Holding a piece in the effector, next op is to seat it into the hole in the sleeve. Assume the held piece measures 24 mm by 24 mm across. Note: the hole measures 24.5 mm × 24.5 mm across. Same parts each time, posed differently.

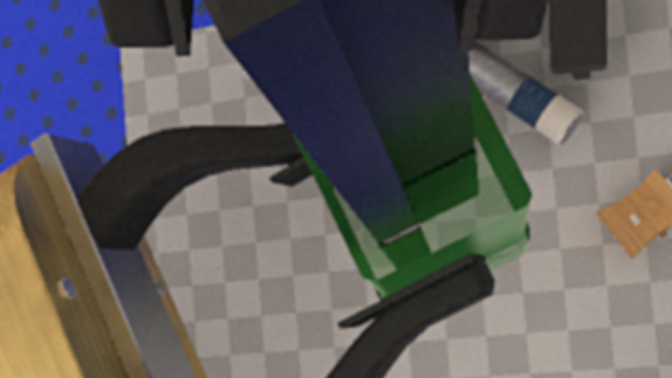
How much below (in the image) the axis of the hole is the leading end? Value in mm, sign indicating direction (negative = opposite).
0.1
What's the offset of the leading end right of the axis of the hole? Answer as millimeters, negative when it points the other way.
0.1
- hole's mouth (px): (409, 161)
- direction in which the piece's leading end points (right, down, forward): [0.19, 0.11, 0.98]

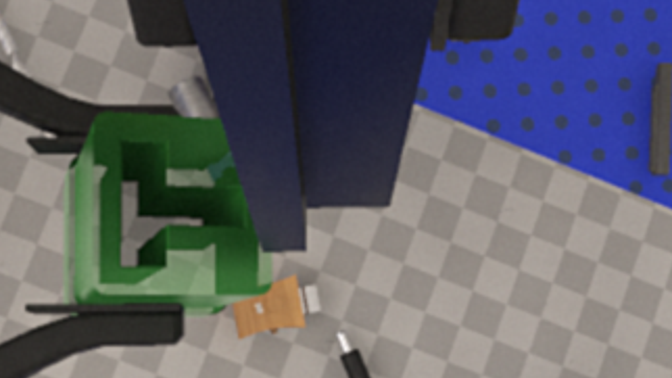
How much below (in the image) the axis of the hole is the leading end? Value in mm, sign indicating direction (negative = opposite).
-1.5
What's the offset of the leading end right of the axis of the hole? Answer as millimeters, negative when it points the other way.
24.3
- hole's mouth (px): (184, 204)
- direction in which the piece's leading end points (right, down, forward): [0.03, 0.19, 0.98]

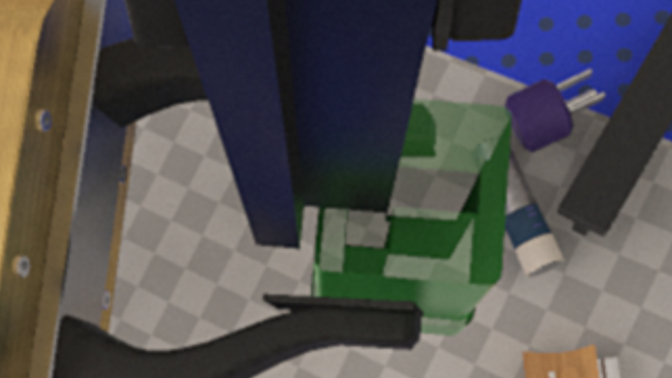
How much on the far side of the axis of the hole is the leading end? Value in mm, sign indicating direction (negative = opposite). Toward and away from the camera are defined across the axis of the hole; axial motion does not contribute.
-3.5
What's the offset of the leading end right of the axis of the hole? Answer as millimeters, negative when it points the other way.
-16.4
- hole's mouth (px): (413, 187)
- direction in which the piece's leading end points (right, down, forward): [0.03, 0.19, 0.98]

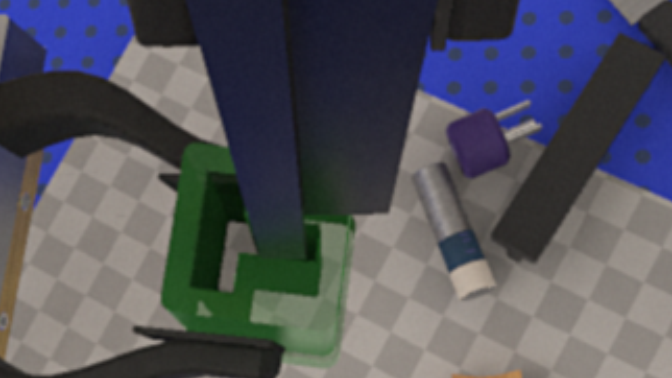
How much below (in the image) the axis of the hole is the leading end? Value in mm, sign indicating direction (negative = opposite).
-4.0
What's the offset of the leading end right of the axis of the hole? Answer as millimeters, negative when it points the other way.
13.5
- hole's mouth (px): (258, 234)
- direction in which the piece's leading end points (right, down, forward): [0.03, 0.21, 0.98]

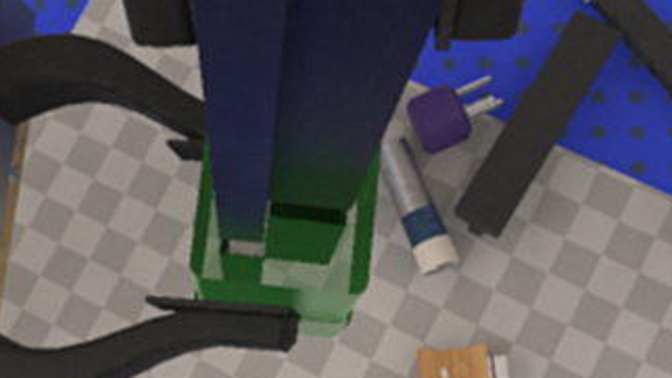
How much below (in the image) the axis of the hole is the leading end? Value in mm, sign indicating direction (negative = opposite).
-0.2
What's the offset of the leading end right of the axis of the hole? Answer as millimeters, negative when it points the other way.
0.0
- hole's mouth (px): (287, 198)
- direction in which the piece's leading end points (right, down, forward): [-0.05, 0.17, 0.98]

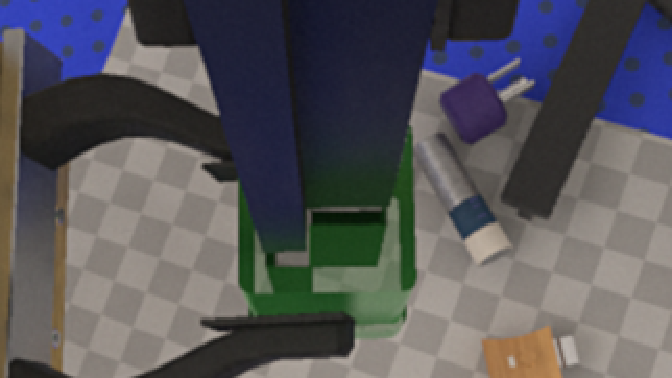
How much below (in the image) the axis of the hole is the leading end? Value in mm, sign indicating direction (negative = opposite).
0.0
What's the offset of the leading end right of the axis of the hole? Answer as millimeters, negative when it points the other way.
0.0
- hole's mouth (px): (326, 205)
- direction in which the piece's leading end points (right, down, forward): [0.03, 0.19, 0.98]

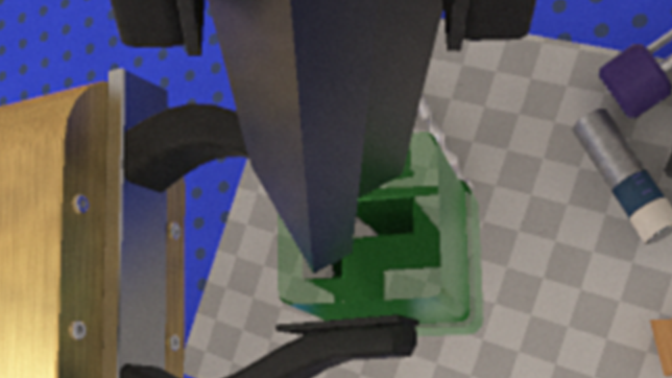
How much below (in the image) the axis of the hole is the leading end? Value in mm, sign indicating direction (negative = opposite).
0.0
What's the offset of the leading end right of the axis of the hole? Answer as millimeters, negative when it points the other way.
2.2
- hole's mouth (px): (356, 218)
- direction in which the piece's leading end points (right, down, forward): [0.03, 0.19, 0.98]

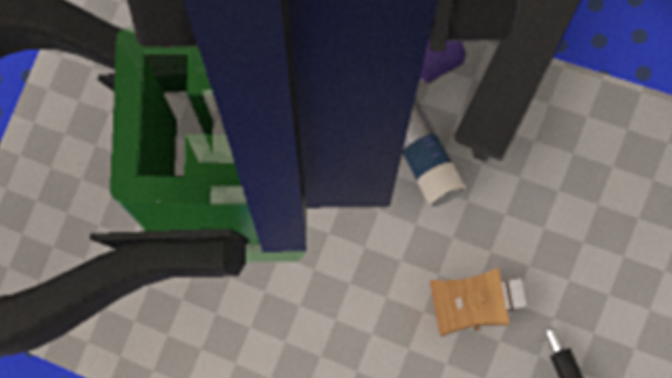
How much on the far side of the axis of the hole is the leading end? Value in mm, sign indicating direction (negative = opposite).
-21.0
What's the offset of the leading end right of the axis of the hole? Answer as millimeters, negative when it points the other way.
19.4
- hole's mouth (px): (203, 114)
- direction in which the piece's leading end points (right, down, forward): [0.03, 0.19, 0.98]
